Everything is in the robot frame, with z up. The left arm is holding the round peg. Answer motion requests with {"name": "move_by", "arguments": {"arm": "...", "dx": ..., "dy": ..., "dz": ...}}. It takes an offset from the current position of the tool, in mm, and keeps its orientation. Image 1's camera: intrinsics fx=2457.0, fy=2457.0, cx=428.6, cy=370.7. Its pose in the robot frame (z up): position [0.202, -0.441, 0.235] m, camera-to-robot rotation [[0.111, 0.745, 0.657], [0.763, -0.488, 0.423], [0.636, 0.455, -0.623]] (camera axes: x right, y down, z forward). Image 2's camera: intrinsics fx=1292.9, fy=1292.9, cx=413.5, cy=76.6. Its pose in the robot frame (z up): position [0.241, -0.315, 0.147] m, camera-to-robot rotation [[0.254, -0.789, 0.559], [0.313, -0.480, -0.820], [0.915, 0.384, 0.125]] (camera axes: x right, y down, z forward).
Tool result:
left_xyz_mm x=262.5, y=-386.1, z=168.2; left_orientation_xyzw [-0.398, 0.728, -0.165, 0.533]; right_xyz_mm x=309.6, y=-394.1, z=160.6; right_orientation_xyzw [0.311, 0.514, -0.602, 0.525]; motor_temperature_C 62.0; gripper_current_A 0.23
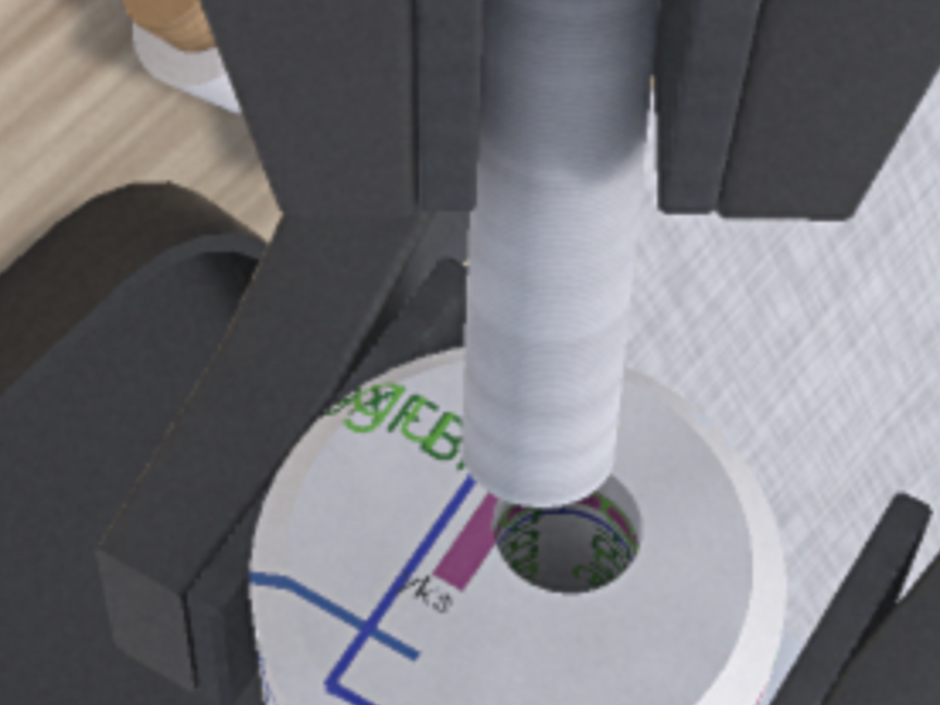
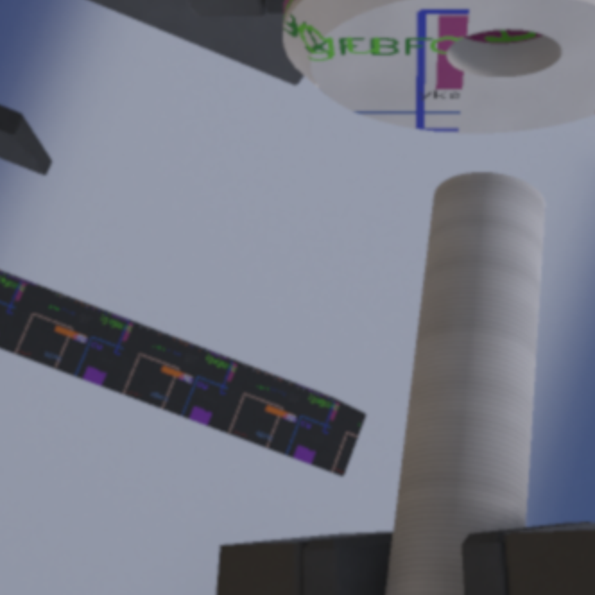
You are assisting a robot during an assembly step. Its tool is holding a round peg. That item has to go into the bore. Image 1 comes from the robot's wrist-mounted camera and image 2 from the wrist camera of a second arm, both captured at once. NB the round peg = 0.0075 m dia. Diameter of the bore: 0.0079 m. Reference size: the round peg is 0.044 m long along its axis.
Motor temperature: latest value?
62.0 C
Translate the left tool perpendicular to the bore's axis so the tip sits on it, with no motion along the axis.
{"name": "move_by", "arguments": {"arm": "left", "dx": -0.1, "dy": 2.2, "dz": 0.6}}
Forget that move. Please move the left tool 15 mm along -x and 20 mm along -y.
{"name": "move_by", "arguments": {"arm": "left", "dx": -15.0, "dy": -20.0, "dz": 0.0}}
